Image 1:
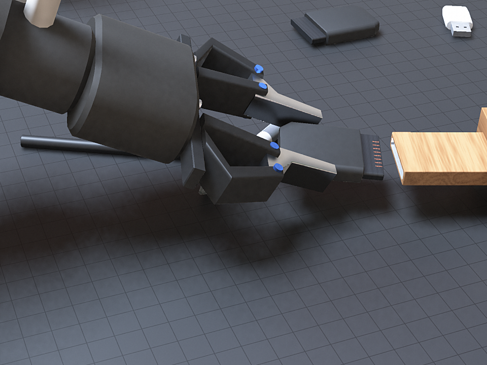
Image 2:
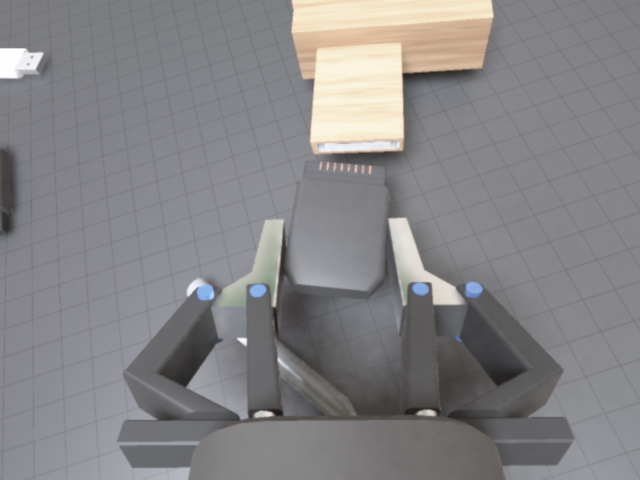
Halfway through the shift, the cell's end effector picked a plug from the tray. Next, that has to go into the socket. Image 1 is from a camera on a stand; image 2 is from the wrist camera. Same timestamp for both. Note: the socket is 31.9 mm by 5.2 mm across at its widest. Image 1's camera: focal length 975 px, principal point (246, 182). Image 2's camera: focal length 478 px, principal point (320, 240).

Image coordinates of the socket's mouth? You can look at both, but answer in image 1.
(397, 158)
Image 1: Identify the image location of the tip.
(380, 157)
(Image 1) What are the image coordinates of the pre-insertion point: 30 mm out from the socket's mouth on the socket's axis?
(338, 158)
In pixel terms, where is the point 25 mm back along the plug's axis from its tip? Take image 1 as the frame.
(332, 152)
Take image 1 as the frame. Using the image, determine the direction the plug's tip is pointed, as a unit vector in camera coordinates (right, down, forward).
[0.99, 0.10, 0.08]
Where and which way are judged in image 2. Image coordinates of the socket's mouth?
(357, 146)
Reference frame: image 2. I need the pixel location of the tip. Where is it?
(345, 166)
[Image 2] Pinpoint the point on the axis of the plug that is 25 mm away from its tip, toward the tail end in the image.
(339, 221)
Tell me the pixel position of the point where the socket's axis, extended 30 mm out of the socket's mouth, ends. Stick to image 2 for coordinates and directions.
(355, 215)
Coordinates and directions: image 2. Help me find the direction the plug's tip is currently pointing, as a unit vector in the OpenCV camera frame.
[0.11, -0.87, 0.48]
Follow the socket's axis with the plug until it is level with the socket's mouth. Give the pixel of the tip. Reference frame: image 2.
(346, 151)
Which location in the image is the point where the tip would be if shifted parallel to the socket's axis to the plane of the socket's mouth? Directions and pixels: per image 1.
(394, 157)
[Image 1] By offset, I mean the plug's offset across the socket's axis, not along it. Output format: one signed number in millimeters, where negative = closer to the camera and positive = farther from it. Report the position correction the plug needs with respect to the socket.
-5.3
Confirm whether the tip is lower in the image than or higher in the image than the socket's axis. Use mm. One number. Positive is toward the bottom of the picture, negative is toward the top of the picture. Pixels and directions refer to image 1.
-0.2
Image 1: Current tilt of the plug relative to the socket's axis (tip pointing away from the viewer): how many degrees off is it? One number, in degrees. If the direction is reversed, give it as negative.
0
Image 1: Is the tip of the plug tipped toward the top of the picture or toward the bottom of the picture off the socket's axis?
down
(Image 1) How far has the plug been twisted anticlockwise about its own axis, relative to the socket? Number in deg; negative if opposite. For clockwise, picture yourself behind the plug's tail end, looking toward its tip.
-7
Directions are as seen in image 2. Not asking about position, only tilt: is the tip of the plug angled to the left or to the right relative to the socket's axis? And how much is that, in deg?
3° right
